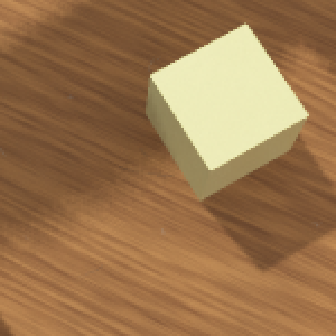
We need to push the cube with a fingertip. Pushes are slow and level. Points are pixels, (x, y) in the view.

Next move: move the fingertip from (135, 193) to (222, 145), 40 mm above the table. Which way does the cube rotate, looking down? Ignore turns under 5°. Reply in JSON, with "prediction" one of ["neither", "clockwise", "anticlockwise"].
{"prediction": "anticlockwise"}
